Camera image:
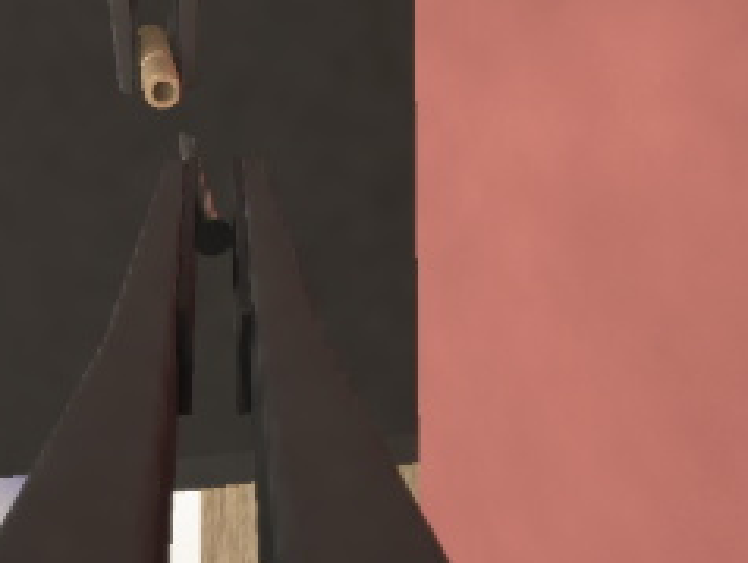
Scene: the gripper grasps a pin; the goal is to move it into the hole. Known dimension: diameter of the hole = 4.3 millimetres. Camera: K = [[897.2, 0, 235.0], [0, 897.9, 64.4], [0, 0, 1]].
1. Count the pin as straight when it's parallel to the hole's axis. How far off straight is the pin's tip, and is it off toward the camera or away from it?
3°, toward the camera

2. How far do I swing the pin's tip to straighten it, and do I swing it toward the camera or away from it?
3°, away from the camera

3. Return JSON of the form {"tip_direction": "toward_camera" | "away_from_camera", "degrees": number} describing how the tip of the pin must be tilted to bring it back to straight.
{"tip_direction": "away_from_camera", "degrees": 3}

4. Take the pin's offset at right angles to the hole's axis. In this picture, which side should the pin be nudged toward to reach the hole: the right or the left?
It should be nudged toward the left.

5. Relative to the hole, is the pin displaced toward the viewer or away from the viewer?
Toward the viewer

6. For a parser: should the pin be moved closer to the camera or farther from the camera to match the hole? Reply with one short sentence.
It should be moved farther from the camera.
